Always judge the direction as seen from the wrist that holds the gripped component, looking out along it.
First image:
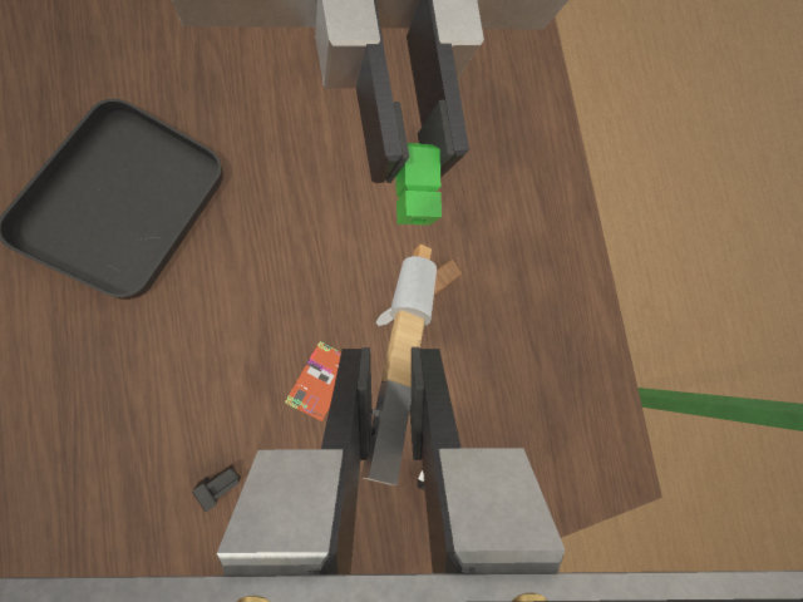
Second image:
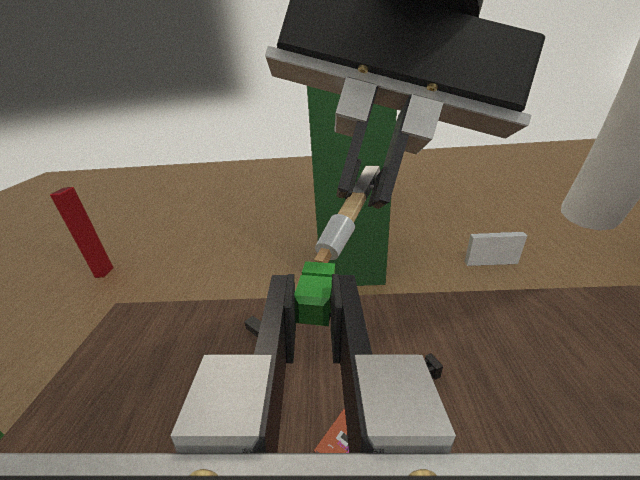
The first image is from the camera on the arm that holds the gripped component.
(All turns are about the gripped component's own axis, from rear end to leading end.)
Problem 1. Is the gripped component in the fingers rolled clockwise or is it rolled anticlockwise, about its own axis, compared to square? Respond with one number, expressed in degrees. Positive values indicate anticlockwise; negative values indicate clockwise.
-26
